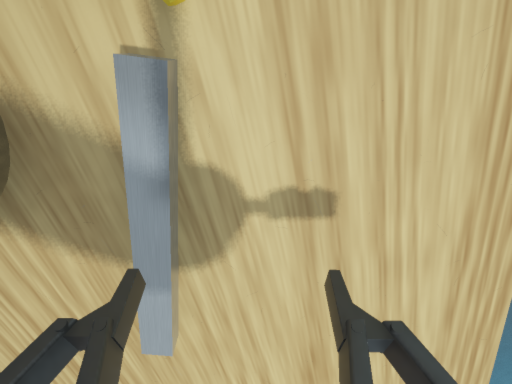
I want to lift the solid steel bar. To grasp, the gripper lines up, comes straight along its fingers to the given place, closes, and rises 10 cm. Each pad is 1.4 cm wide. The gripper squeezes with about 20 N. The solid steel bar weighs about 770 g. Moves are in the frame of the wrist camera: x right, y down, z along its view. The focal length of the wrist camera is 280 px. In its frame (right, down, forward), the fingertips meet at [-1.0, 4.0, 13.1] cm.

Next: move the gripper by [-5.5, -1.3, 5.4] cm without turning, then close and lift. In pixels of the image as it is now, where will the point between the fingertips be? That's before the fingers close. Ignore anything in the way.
[157, 233]

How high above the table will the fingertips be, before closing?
0.7 cm

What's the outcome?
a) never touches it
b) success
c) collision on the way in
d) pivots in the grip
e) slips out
b

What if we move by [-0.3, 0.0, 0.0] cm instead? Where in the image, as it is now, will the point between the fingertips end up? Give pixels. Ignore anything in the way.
[227, 277]

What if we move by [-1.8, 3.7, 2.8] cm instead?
[207, 326]
